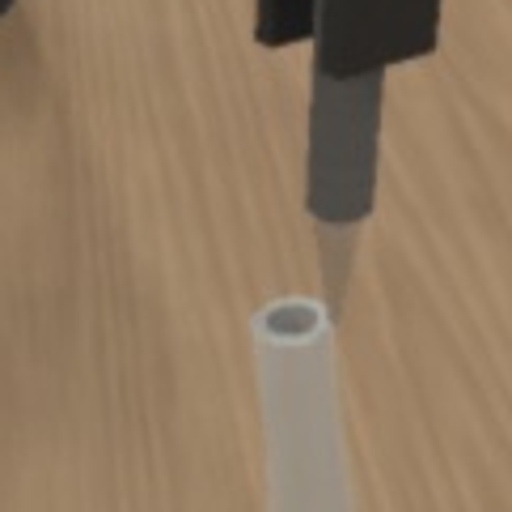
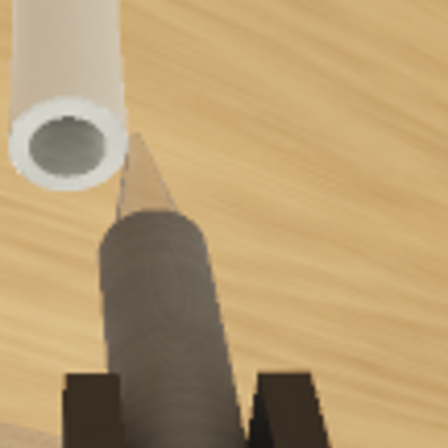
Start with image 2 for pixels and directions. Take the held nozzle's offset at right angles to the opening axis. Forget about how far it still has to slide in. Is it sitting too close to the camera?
Yes
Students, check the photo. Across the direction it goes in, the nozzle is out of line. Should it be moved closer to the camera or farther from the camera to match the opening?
Farther
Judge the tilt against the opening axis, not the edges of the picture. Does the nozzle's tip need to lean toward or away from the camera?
It needs to lean toward the camera.
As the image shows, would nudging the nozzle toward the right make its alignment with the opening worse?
Yes
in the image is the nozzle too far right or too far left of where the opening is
too far right
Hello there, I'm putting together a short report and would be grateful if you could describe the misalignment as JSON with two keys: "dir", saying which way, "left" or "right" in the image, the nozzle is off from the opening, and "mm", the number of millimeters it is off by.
{"dir": "right", "mm": 8.3}
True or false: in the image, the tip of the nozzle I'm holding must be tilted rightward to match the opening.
True
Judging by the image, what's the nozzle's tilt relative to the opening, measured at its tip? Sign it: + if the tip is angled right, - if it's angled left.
-1.6°
